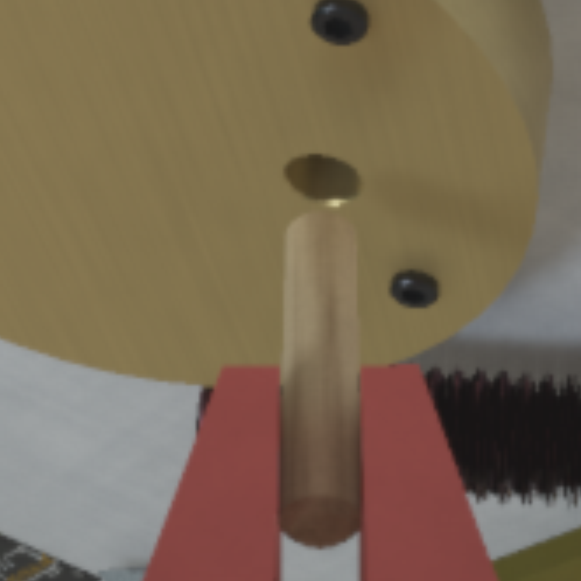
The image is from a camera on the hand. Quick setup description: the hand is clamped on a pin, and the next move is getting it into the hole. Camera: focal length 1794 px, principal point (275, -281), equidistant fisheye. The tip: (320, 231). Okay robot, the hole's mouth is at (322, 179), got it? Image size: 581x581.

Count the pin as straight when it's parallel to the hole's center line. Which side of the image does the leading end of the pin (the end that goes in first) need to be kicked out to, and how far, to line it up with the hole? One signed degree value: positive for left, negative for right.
-8°
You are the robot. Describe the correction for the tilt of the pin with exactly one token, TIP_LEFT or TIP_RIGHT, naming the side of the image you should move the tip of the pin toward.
TIP_RIGHT
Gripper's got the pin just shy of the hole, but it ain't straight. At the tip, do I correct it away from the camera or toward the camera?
Toward
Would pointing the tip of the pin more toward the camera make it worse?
No
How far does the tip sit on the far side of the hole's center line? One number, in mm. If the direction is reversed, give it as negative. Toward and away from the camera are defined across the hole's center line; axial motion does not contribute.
-4
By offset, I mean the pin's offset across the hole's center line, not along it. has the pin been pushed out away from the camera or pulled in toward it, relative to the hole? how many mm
pulled in toward the camera, 4 mm
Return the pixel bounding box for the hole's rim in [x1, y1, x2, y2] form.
[285, 156, 360, 202]
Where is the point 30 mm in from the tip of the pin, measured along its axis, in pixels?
(320, 491)
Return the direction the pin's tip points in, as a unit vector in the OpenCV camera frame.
[0.02, -0.42, 0.91]
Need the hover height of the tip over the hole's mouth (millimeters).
8 mm
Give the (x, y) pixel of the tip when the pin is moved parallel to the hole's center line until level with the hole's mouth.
(336, 158)
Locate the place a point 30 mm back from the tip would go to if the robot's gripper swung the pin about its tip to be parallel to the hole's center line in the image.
(251, 535)
